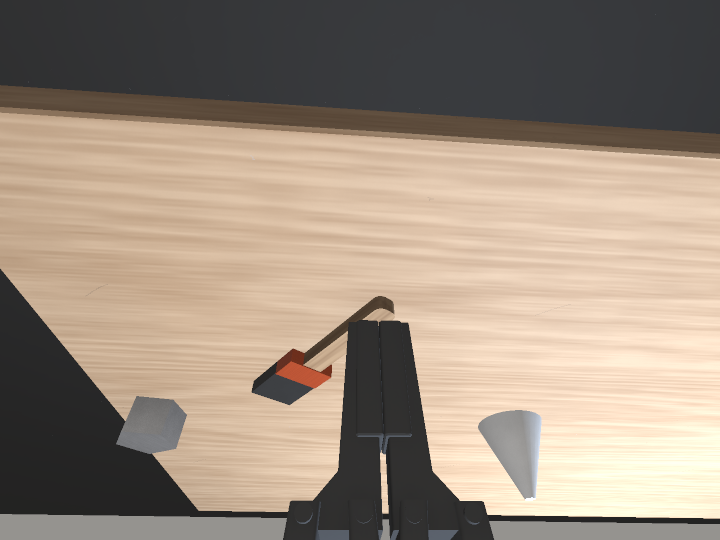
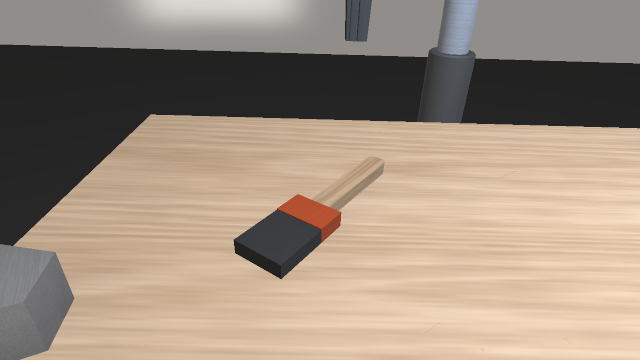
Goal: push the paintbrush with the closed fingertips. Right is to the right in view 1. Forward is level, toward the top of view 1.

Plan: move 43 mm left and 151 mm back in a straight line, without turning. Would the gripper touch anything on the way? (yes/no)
no
